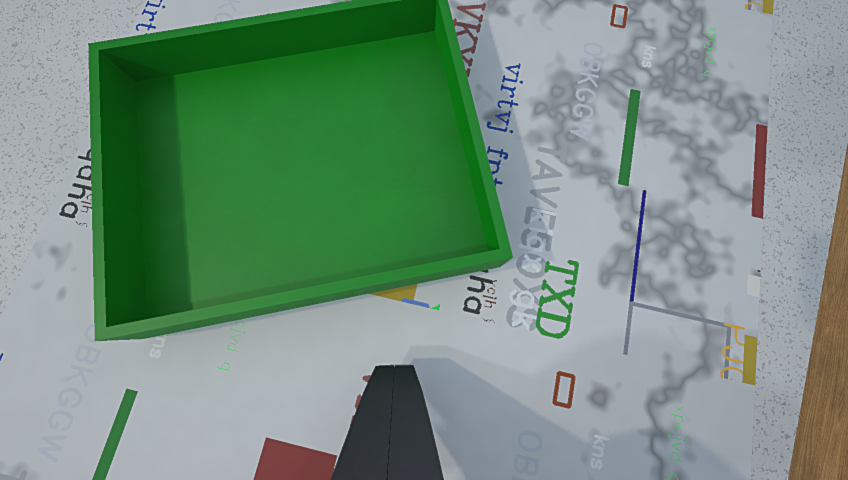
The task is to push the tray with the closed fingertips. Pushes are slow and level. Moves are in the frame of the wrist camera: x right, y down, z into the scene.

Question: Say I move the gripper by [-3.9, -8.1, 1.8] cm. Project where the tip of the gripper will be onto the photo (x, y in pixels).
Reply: [305, 163]

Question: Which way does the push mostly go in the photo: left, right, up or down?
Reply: up

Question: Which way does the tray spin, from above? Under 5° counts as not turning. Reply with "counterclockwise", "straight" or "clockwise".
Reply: straight
